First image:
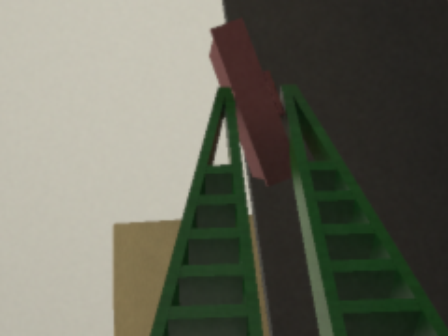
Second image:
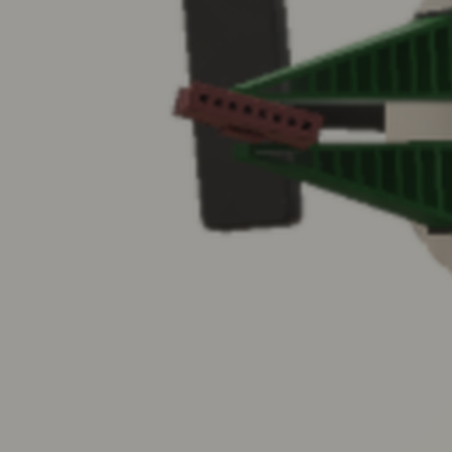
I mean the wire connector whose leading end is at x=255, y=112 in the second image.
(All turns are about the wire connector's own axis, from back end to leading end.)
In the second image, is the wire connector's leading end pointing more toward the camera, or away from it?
toward
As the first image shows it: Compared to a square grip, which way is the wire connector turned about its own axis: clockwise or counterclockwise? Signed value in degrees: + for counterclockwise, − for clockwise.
17
